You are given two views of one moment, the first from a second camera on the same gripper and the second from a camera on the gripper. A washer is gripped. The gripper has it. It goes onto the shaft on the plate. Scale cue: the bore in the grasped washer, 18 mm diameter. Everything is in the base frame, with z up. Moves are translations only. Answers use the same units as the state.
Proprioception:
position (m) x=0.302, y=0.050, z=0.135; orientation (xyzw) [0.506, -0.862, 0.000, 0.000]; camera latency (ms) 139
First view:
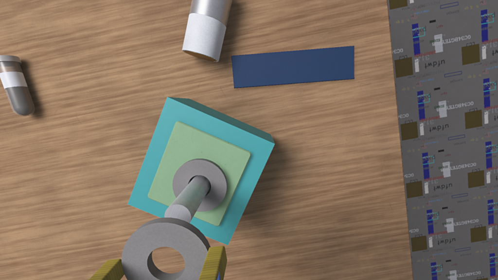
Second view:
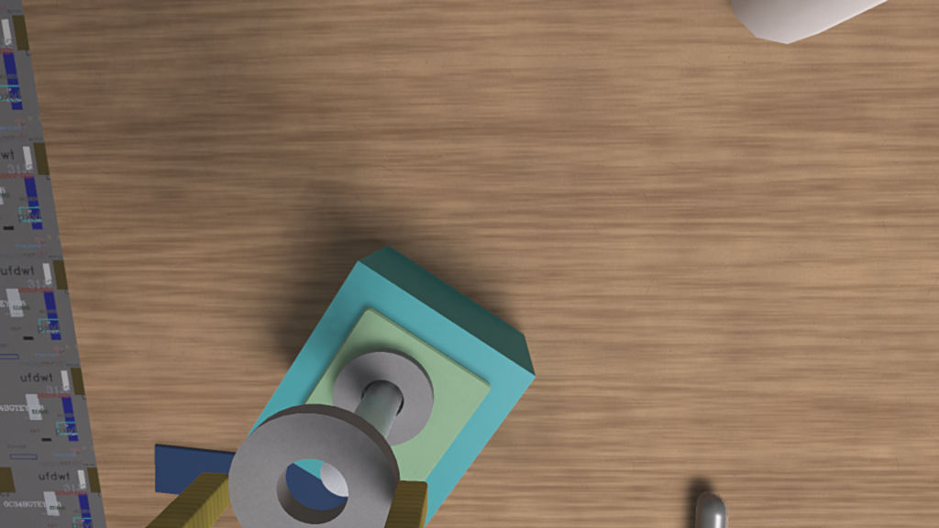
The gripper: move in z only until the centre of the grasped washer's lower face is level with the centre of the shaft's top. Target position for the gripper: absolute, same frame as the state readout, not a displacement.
x=0.302, y=0.050, z=0.117
